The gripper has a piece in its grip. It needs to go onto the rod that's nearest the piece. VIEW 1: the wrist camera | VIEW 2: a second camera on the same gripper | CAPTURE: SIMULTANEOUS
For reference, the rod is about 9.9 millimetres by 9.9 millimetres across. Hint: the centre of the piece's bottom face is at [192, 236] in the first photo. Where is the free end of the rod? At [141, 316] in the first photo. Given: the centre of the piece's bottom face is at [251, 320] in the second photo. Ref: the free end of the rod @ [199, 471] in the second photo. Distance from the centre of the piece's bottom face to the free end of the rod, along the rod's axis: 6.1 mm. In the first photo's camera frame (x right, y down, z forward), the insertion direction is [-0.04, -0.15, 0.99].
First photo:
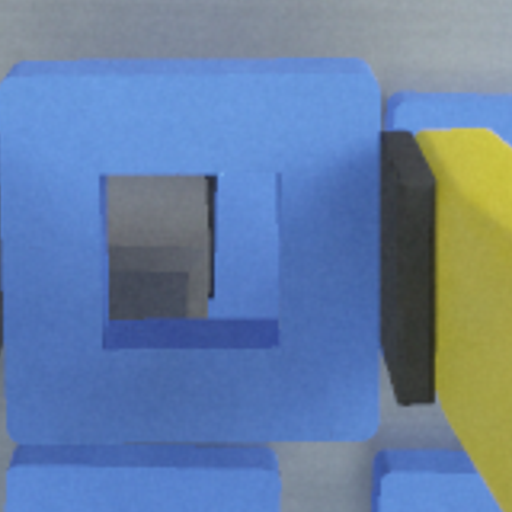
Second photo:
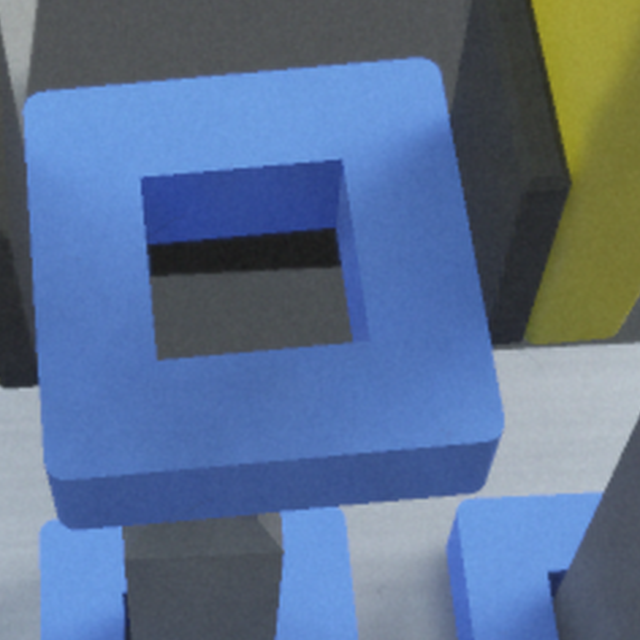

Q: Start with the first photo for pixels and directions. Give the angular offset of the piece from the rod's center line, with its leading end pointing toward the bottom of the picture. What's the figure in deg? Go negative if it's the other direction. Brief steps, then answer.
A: Leading end at [192, 236]
10 mm back along its center line: [190, 268]
If it were straight, that would be at [193, 262]
The difference has a component of 6.2 px toward the bottom of the picture
At about 15.0 px/mm, that's 6.2 / 15.0 = 0.4 mm
Its tail end leans asin(0.4 / 10) = 2° that way, so its leading end points toward the top of the picture
Final answer: -2
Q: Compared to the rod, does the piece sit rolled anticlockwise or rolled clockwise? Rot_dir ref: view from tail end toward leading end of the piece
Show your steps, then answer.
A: Across its leading end, its midline runs from [13, 237] to [371, 234]
Matched to the rod, that would run from [13, 231] to [371, 240]
So it's rolled about 2° anticlockwise
Final answer: anticlockwise
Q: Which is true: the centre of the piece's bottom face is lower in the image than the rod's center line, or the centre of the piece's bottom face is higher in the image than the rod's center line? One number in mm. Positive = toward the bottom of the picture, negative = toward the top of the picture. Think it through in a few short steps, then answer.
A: Leading end at [192, 236], rod at [141, 316]
Gap along the axis ≈ 6.1 mm
Pushed straight on, it lands at [192, 221]
Its miss has a component of 93.7 px toward the top of the picture
Scale that way ≈ 13.45 px/mm
Offset = 93.7 / 13.45 = 7.0 mm
Final answer: -7.0
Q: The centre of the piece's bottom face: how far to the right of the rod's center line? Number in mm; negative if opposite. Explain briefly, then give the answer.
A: Leading end at [192, 236], rod at [141, 316]
Gap along the axis ≈ 6.1 mm
Pushed straight on, it lands at [192, 221]
Its miss has a component of 51.9 px to the right
Scale that way ≈ 13.69 px/mm
Offset = 51.9 / 13.69 = 3.8 mm
Final answer: +3.8
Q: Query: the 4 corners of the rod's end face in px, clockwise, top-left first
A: [96, 270], [188, 272], [185, 361], [94, 359]
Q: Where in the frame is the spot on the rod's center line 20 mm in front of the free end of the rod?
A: [134, 380]
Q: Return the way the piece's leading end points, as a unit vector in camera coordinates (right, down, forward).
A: [-0.02, -0.19, 0.98]
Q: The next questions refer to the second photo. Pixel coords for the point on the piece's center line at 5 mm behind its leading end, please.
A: [251, 282]
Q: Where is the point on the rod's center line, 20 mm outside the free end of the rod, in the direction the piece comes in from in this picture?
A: [198, 313]
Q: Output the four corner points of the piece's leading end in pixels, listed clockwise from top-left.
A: [35, 164], [425, 128], [490, 494], [57, 534]
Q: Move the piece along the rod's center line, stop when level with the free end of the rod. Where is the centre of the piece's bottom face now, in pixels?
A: [249, 367]
